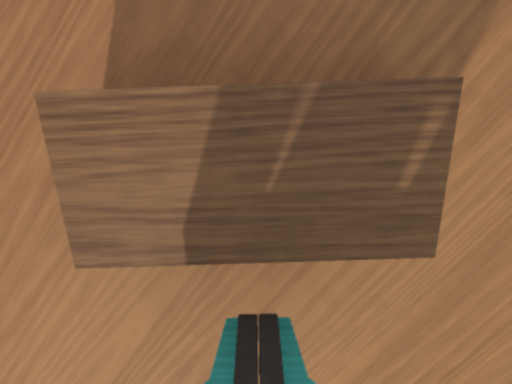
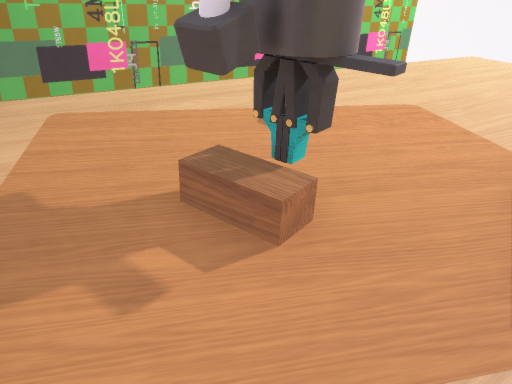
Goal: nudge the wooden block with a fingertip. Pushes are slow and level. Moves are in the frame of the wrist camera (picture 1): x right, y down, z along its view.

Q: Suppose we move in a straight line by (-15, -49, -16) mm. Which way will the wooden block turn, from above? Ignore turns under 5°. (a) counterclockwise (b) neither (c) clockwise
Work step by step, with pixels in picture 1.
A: The push goes from (258, 343) to (188, 155).
In picture 1, it goes mostly up.
The center of mass is at (251, 164). Projected to the push's height, it's at (251, 172).
The push's line passes left of the center of mass.
Pushing up, left of the center of mass, turns it clockwise.
Answer: c

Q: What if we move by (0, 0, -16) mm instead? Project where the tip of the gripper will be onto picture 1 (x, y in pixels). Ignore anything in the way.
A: (258, 377)
